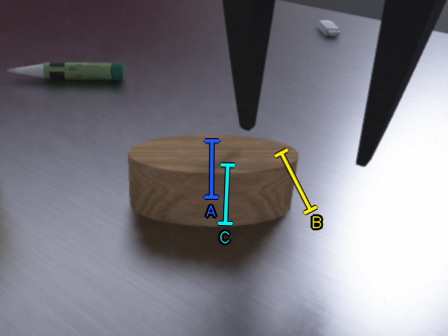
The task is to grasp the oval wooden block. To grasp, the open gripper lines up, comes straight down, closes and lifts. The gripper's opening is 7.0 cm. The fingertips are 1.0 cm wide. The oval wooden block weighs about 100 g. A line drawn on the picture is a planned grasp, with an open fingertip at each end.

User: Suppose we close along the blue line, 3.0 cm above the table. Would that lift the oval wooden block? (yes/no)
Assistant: yes
